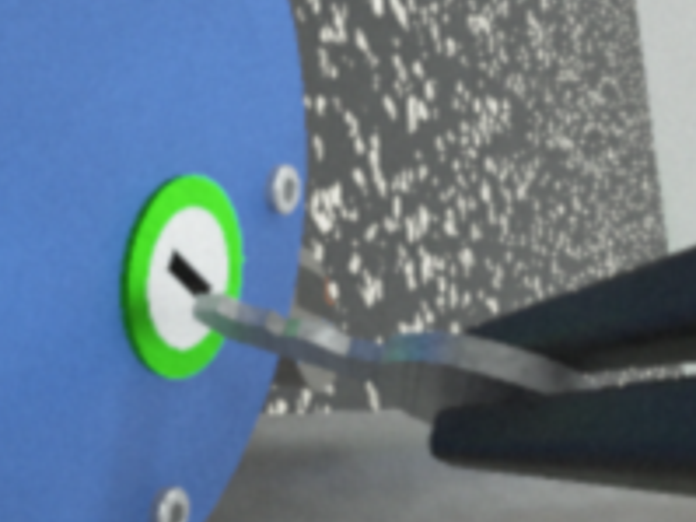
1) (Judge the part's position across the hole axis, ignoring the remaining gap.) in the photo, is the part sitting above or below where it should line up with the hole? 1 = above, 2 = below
2
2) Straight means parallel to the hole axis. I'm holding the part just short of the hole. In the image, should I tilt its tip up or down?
Down
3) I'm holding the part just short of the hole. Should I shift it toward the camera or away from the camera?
I should shift it away from the camera.
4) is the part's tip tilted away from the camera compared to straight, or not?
no
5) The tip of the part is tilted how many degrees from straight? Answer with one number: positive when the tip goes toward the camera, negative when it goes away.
+18°
